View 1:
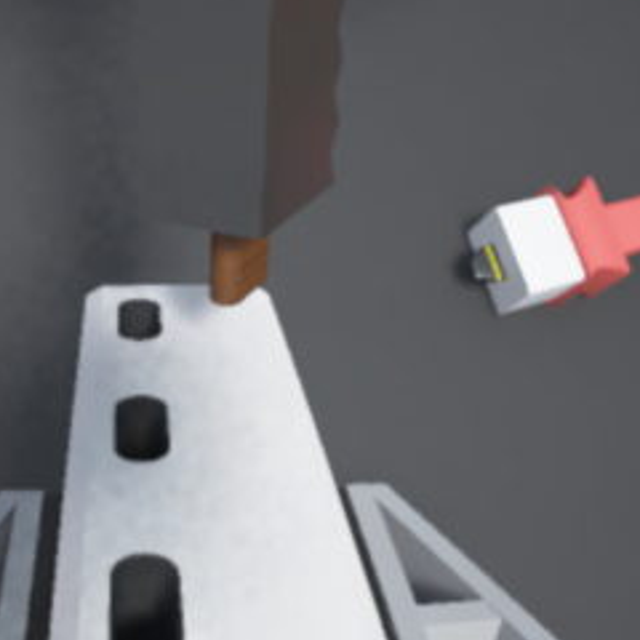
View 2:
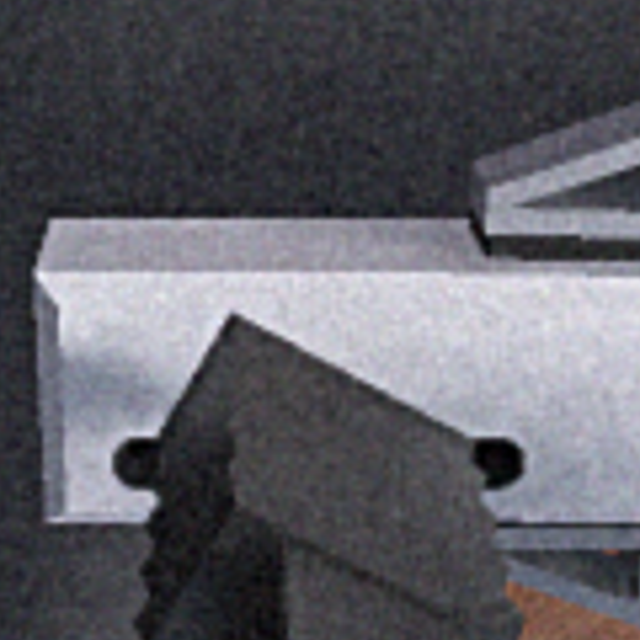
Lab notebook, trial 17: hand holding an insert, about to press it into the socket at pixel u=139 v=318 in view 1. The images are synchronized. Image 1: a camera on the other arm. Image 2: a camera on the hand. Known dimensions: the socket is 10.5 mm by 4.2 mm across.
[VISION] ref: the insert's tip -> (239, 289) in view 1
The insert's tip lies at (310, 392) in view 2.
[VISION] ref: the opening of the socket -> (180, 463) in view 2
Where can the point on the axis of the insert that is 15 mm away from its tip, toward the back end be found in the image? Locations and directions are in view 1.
(245, 130)
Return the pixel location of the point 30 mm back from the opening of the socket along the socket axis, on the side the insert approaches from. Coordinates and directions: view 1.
(139, 31)
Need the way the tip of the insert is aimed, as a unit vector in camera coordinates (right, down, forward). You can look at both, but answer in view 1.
[-0.01, 0.90, 0.44]
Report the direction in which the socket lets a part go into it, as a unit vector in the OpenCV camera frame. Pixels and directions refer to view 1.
[-0.01, 0.90, 0.44]
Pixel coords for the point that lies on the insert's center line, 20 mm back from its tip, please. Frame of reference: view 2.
(321, 515)
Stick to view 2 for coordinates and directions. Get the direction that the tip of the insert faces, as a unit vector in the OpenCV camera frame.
[-0.06, -0.49, 0.87]
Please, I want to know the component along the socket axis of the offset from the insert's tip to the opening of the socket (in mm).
7.3
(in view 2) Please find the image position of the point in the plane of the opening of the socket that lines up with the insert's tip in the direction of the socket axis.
(307, 355)
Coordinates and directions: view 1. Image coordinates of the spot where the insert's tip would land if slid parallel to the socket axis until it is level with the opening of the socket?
(236, 359)
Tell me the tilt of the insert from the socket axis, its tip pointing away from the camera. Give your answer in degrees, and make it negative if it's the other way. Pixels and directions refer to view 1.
0.0
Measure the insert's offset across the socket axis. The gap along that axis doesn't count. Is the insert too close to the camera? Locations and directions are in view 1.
Yes.
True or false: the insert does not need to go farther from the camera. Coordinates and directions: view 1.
False
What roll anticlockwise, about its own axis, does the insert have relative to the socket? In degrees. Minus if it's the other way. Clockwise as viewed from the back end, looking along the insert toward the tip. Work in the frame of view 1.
-29.3
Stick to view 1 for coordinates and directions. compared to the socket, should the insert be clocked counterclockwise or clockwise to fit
counterclockwise
